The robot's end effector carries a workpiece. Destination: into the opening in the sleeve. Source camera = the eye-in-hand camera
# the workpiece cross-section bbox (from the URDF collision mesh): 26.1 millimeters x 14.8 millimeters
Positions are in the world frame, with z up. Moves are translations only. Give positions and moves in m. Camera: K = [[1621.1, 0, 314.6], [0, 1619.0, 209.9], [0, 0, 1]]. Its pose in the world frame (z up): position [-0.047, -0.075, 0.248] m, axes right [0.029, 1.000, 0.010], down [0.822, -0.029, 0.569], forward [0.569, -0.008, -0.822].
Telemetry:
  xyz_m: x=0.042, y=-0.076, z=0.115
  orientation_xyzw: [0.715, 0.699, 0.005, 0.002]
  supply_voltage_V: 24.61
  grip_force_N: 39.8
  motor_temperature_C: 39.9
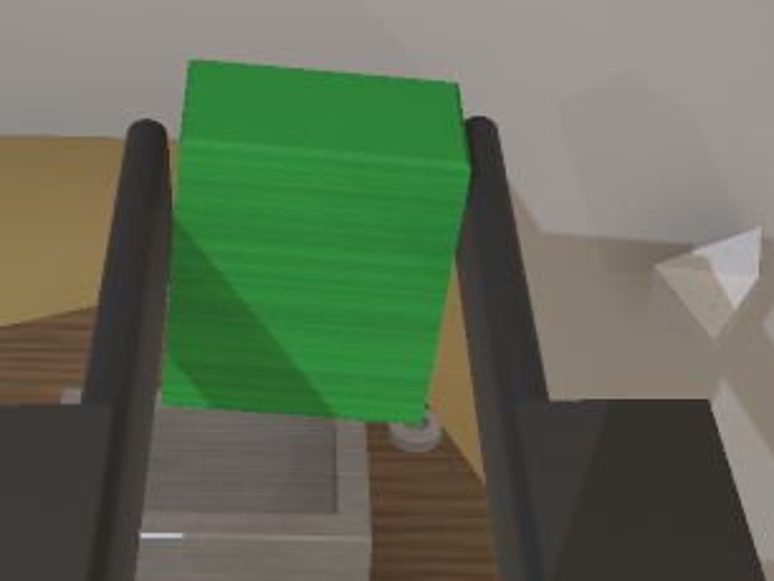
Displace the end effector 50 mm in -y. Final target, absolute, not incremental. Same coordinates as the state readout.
x=0.042, y=-0.126, z=0.115
